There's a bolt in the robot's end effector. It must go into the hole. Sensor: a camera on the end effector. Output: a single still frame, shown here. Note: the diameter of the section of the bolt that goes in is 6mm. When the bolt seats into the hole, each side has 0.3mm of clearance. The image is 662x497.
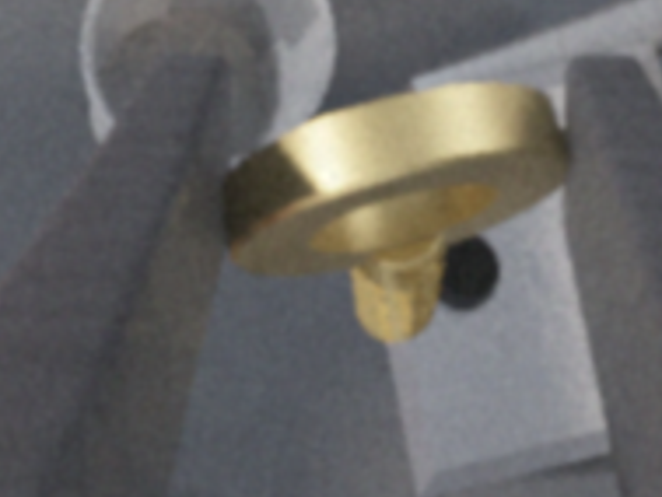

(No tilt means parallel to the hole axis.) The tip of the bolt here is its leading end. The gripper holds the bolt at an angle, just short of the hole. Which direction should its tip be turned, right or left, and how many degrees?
Right, 4.5 degrees
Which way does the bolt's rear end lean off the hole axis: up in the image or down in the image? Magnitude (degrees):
14.3° up
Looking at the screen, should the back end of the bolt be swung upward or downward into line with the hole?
downward
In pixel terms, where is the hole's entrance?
(463, 271)
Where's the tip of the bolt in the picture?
(396, 299)
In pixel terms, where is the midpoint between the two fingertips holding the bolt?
(397, 139)
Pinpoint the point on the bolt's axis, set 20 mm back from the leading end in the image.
(397, 234)
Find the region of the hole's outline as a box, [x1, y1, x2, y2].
[426, 231, 500, 312]
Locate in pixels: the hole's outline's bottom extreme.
(463, 312)
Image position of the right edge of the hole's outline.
(501, 271)
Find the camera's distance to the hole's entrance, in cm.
13.4 cm
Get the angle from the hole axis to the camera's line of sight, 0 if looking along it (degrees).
3.8
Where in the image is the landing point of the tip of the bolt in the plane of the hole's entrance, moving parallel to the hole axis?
(419, 277)
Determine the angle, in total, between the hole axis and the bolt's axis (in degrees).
15.0
